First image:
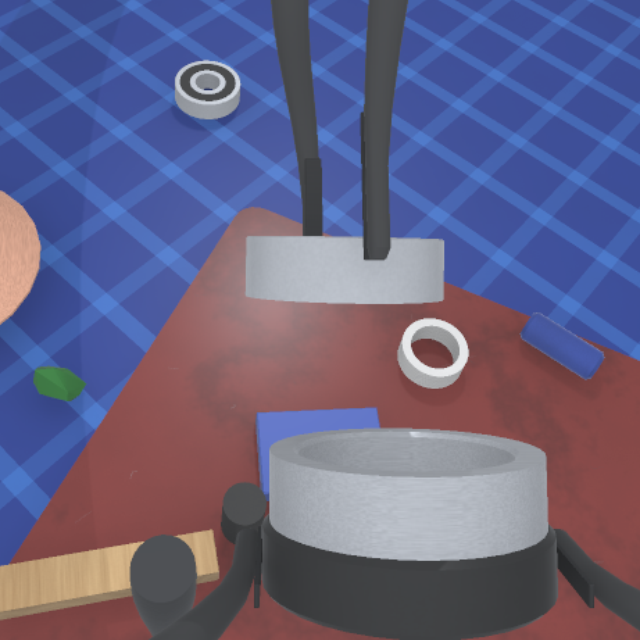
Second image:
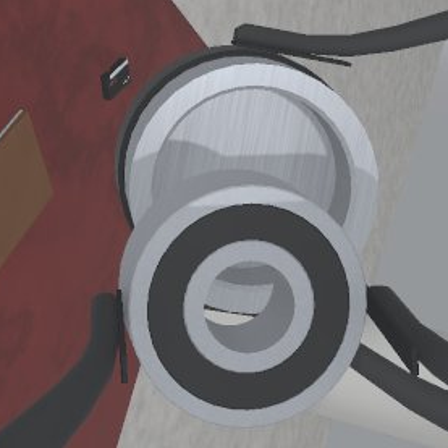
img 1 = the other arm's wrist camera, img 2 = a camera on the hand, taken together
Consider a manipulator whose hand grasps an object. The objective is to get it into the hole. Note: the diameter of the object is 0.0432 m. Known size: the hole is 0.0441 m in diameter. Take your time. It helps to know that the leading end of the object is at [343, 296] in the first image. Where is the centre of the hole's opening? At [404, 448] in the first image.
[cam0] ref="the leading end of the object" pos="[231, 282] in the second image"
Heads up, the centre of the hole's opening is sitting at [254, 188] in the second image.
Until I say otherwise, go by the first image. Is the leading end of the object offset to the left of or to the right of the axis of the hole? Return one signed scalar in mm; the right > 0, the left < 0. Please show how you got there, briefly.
Leading end at [343, 296], hole at [404, 448]
Gap along the axis ≈ 31.2 mm
Pushed straight in, it lands at [344, 441]
Its miss has a component of 60.1 px to the left
Scale that way ≈ 4.76 px/mm
Offset = 60.1 / 4.76 = 12.6 mm
Answer: -12.6

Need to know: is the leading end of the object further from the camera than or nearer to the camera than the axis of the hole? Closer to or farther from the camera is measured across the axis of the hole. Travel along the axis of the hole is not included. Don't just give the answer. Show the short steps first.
The first image: leading end at [343, 296], hole at [404, 448]
The second image: leading end at [231, 282], hole at [254, 188]
Let g be the gap along the axis, d the offset away from the first image's camera, and s the offset to the right in the first image
s ≈ -12.6 mm
In the first image it looks 32.0 mm out along the axis: 0.99 g + 0.17 d + 0.01 s = 32.0
In the second image it looks 10.4 mm out along the axis: 0.31 g - 0.79 d - 0.52 s = 10.4
Solving: g = 31.2 mm, d = 7.4 mm
Answer: Further

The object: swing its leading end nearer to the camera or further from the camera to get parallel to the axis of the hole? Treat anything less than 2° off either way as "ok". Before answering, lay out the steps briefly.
If it were straight, the object would be seen about 90° from end-on
It's seen about 87° from end-on
Its rear end leans 90 - 87 = 3° nearer to the camera, so its leading end points further from the camera
Answer: Nearer

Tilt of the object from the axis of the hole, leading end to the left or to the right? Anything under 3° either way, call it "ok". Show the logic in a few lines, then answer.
Leading end at [343, 296]
10 mm back along its center line: [344, 251]
If it were straight, that would be at [343, 251]
The difference has a component of 1.1 px to the right
At about 4.54 px/mm, that's 1.1 / 4.54 = 0.2 mm
Its rear end leans asin(0.2 / 10) = 1° that way, so its leading end points to the left
Answer: ok
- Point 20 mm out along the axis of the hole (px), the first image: [403, 351]
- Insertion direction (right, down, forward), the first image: [0.00, 1.00, -0.09]
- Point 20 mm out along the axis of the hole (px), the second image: [275, 213]
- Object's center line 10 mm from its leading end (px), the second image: [245, 301]
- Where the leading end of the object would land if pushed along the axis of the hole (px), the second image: [205, 233]
